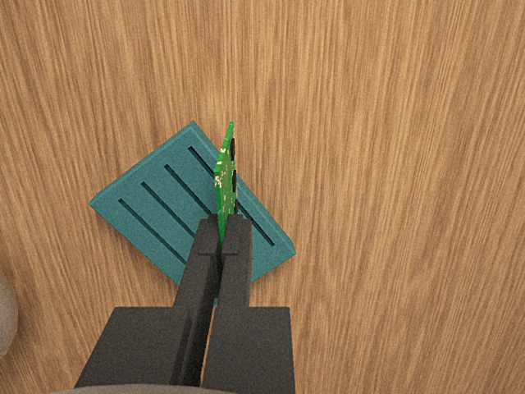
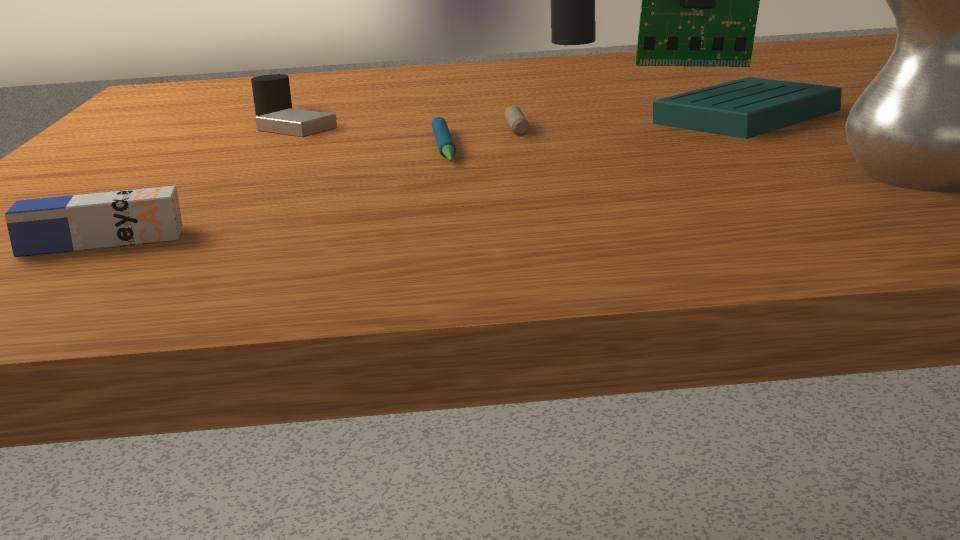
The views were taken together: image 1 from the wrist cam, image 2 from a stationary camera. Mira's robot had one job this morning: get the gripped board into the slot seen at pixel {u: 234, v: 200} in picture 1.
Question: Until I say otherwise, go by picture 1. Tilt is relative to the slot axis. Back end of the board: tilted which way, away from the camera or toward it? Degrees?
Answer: Away from the camera, 5°
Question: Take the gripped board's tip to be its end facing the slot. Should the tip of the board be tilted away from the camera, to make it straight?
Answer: Yes
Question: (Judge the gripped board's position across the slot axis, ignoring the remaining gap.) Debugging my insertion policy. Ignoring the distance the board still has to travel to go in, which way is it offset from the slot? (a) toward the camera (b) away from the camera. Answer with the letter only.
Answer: a
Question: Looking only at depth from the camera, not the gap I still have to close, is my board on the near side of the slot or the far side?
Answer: It's on the near side.
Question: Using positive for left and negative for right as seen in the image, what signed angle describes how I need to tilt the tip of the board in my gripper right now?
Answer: 6°
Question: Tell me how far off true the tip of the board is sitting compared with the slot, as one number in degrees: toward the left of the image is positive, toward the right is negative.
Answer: -6°
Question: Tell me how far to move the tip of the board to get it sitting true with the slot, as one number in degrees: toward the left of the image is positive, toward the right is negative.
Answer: 6°
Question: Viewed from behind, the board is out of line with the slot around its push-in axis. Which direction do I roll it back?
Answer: Counterclockwise
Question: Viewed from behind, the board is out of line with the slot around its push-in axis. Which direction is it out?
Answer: Clockwise
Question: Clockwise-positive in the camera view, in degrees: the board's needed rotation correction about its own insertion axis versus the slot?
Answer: -35°
